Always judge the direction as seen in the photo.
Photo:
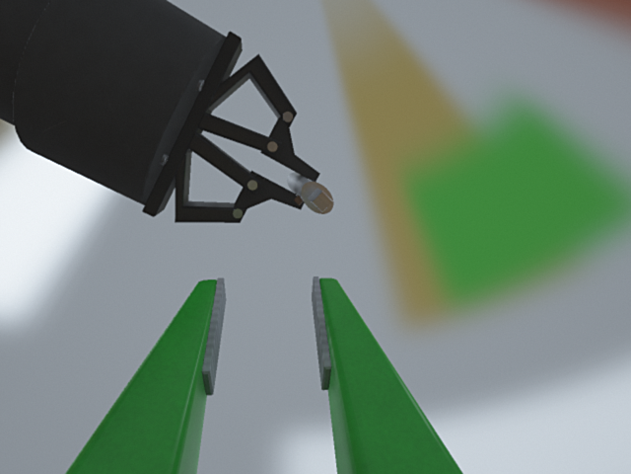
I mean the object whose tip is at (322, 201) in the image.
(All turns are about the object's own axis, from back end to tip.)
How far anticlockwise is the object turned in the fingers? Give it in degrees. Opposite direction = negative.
-15.6
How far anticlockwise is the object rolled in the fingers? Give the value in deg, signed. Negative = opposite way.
-15.6
